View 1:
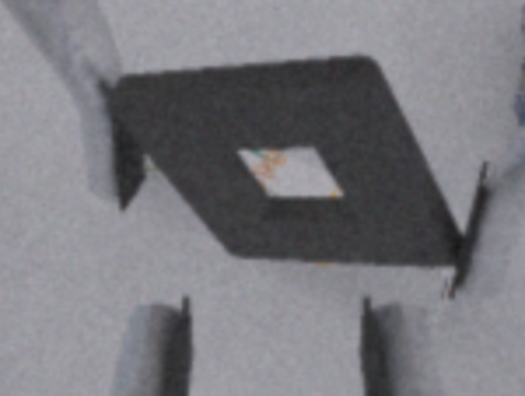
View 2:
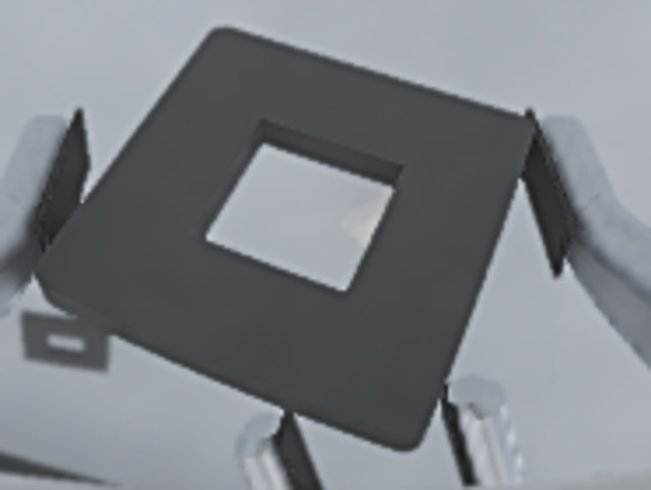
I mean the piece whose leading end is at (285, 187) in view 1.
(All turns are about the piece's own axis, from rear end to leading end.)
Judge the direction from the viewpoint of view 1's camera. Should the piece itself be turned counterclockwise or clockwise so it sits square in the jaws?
Clockwise
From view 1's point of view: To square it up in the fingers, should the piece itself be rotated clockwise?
Yes
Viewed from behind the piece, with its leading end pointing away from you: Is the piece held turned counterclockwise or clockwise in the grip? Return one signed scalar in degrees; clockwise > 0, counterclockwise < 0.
23.7
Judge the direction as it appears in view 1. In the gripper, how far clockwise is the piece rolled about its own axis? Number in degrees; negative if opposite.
-23.7
